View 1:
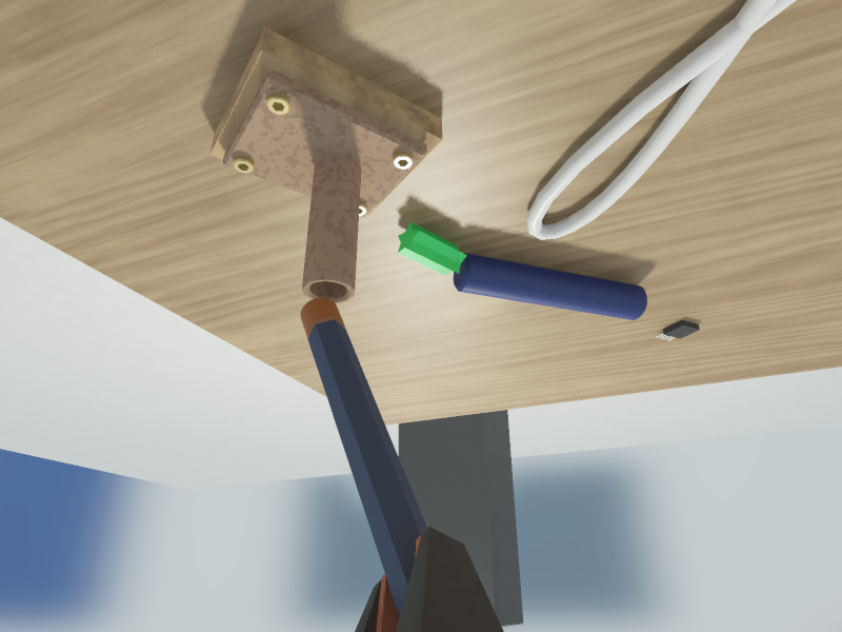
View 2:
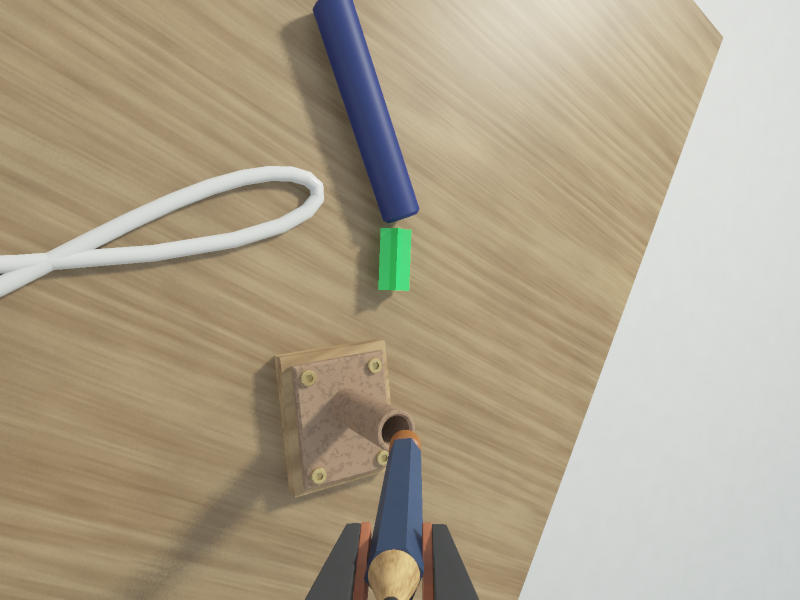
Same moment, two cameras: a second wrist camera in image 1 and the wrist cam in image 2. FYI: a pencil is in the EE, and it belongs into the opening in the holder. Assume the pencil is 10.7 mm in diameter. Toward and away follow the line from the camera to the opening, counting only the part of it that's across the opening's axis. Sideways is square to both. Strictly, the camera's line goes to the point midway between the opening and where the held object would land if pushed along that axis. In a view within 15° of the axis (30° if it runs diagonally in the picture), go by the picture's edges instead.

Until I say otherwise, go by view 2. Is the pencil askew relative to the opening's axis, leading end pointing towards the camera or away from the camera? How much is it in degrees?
away, 26.9°
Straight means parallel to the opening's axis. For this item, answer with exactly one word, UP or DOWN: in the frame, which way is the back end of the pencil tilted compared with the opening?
DOWN
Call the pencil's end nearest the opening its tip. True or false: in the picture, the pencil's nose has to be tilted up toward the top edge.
False
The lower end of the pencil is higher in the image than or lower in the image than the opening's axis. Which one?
lower
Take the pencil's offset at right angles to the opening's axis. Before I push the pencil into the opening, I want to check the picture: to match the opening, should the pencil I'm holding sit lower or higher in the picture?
higher
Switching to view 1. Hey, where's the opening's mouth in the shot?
(328, 292)
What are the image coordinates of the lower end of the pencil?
(318, 310)
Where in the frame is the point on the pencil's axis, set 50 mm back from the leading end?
(368, 447)
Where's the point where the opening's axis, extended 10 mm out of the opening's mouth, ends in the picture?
(326, 323)
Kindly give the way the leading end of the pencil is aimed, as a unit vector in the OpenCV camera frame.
[-0.36, -0.62, 0.70]
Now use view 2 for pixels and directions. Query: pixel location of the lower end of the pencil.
(405, 444)
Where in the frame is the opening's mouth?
(396, 431)
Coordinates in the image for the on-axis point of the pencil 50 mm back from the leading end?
(401, 494)
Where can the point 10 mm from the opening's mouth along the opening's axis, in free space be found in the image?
(409, 438)
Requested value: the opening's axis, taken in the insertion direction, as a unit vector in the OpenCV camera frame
[-0.47, -0.03, 0.88]
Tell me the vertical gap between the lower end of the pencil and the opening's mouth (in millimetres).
6.9 mm
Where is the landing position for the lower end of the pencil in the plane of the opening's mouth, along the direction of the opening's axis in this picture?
(396, 439)
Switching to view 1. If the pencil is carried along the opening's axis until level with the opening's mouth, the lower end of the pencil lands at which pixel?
(320, 289)
